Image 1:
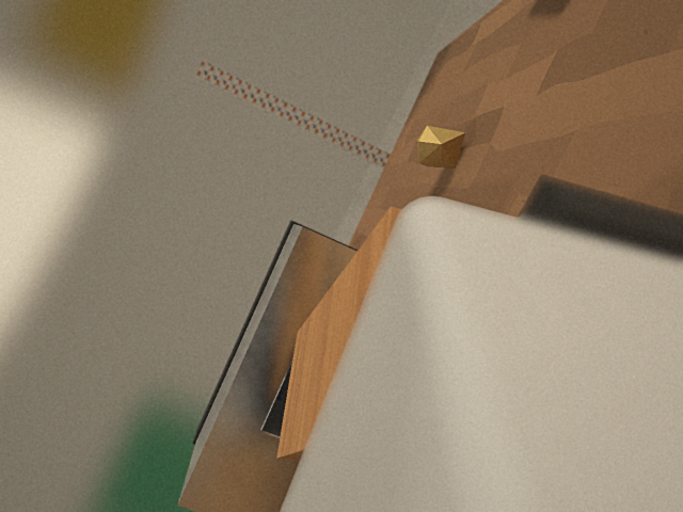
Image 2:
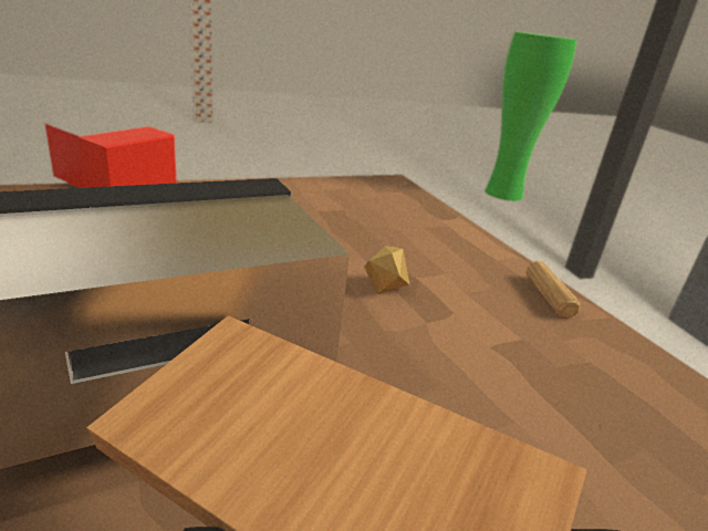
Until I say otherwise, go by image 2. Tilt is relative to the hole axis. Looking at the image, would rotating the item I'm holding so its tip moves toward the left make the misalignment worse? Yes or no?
Yes
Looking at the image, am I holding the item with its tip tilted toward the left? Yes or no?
Yes
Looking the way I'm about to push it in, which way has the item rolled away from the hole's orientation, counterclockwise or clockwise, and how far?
Counterclockwise, 11°.
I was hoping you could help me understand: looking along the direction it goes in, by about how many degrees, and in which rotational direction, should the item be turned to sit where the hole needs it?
11° clockwise
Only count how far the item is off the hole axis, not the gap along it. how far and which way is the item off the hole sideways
1.3 mm left
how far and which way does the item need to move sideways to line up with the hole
1.3 mm right
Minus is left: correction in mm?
1.3 mm
